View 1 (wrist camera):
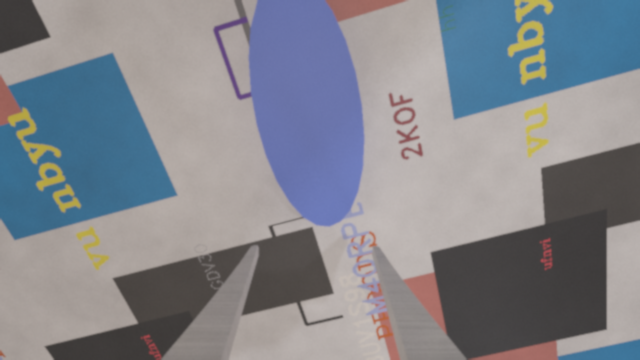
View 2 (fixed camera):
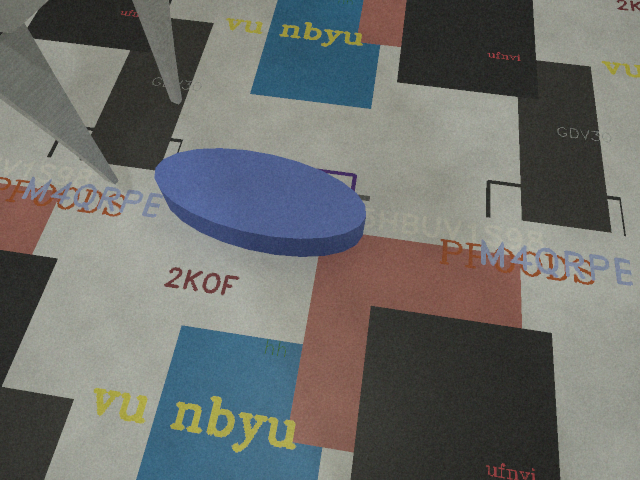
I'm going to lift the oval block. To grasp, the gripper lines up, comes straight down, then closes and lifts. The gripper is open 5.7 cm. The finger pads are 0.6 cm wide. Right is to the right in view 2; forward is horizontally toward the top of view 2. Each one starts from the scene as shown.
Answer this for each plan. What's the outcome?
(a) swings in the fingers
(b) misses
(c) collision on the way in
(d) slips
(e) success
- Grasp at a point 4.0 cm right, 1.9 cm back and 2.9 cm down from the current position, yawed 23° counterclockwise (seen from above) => e
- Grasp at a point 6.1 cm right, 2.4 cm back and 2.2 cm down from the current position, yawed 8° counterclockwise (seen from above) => e
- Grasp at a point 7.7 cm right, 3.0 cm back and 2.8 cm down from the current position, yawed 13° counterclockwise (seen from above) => e
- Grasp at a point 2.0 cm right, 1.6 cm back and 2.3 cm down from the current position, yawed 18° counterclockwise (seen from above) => e
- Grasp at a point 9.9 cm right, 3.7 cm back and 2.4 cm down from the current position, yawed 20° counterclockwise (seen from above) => e
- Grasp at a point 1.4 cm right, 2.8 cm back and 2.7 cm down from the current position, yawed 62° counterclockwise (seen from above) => d
